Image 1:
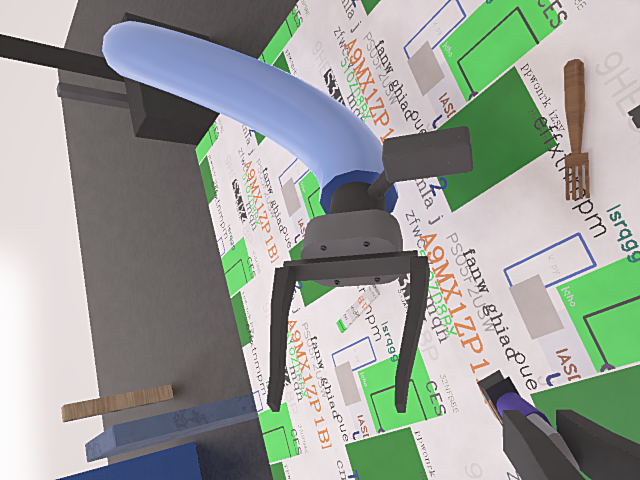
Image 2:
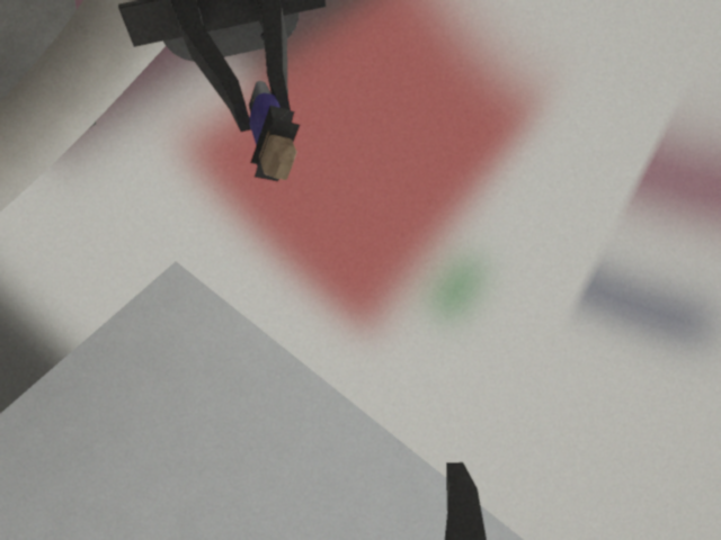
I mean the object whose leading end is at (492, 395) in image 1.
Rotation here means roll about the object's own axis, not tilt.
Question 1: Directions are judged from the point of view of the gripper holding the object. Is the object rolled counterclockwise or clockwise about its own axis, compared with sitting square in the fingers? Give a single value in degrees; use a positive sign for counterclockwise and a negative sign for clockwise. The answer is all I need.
30
